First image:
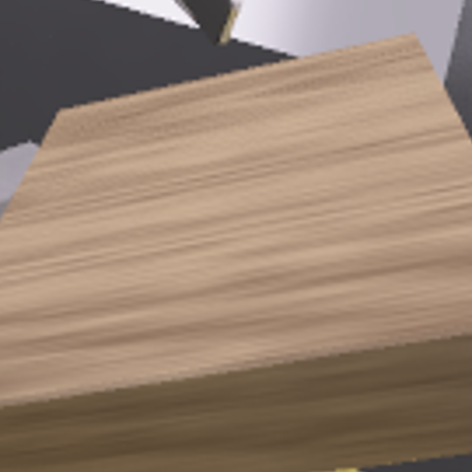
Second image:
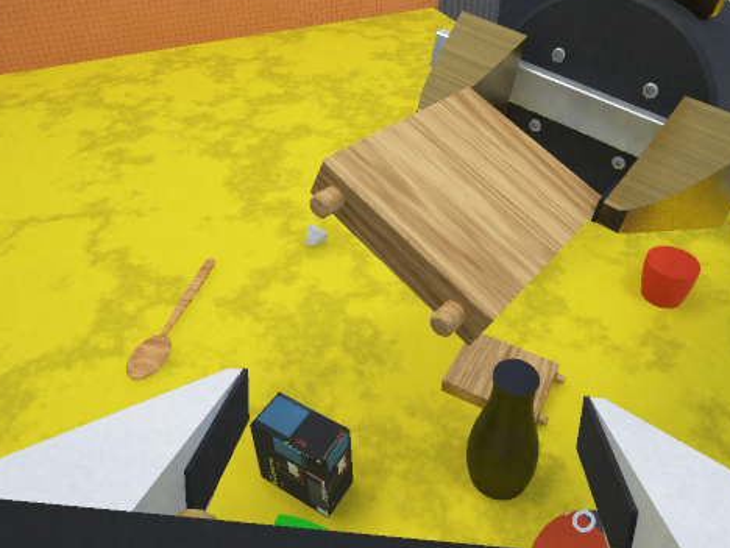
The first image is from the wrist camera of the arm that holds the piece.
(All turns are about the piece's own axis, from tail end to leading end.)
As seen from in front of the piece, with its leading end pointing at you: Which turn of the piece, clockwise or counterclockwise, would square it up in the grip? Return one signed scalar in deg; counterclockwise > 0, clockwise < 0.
+16
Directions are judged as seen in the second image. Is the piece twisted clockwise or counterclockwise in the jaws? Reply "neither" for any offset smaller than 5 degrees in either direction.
Clockwise
